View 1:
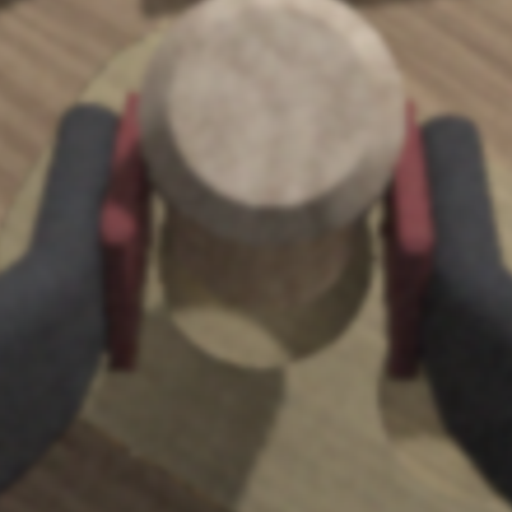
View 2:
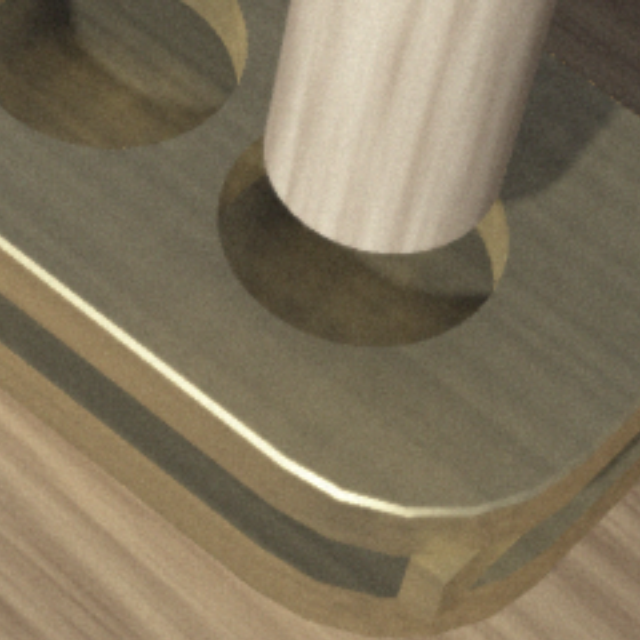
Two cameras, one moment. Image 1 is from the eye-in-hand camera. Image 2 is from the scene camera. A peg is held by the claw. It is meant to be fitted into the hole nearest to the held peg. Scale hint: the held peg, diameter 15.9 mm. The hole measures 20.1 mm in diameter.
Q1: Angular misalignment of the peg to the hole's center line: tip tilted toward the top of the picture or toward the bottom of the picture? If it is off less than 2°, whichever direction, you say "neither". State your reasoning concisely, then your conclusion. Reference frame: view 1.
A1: Tip at [264, 221]
30 mm back along its center line: [268, 154]
If it were straight, that would be at [266, 154]
The difference has a component of 0.7 px toward the bottom of the picture
At about 14.63 px/mm, that's 0.7 / 14.63 = 0.0 mm
Its back end leans asin(0.0 / 30) = 0° that way
Final answer: neither

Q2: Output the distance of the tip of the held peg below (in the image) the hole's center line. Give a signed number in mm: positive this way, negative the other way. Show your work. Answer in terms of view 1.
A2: Tip at [264, 221], hole at [264, 255]
Gap along the axis ≈ 8.3 mm
Pushed straight in, it lands at [264, 234]
Its miss has a component of 21.0 px toward the top of the picture
Scale that way ≈ 10.97 px/mm
Offset = 21.0 / 10.97 = 1.9 mm
Final answer: -1.9

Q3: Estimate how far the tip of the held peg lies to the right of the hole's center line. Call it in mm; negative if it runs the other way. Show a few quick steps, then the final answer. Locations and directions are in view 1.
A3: Tip at [264, 221], hole at [264, 255]
Gap along the axis ≈ 8.3 mm
Pushed straight in, it lands at [264, 234]
Its miss has a component of 0.7 px left
Scale that way ≈ 11.07 px/mm
Offset = 0.7 / 11.07 = 0.1 mm
Final answer: -0.1
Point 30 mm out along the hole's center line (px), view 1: [266, 202]
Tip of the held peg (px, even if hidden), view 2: [379, 174]
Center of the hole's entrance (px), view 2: [362, 226]
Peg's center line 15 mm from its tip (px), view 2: [415, 26]
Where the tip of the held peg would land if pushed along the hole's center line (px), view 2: [360, 248]
